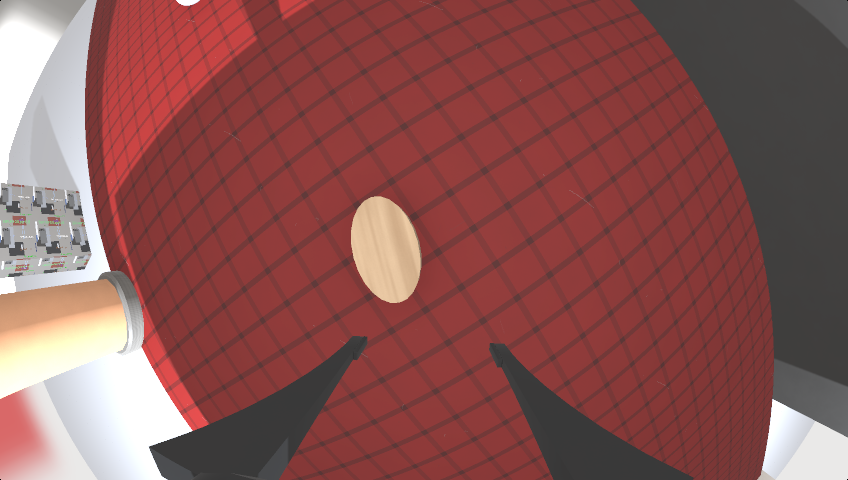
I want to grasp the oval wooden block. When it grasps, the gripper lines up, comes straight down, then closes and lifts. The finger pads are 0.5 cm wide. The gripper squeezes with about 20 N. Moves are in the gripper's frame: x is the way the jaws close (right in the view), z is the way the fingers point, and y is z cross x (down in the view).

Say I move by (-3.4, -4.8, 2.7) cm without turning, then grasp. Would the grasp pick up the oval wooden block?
Yes.

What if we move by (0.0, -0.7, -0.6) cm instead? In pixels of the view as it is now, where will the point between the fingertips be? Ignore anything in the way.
(428, 335)

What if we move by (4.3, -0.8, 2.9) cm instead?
(496, 320)
